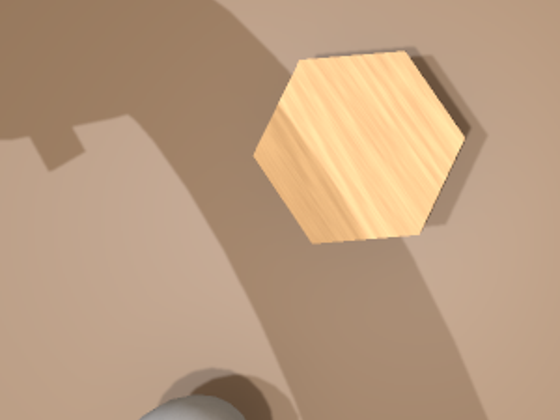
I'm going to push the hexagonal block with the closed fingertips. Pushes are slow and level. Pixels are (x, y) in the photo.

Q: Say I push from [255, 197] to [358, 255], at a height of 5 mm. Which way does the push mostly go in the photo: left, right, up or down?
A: right

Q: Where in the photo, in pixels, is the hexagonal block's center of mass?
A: [364, 146]

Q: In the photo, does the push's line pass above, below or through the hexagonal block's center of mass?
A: Below it

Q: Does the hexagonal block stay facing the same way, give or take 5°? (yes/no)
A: no
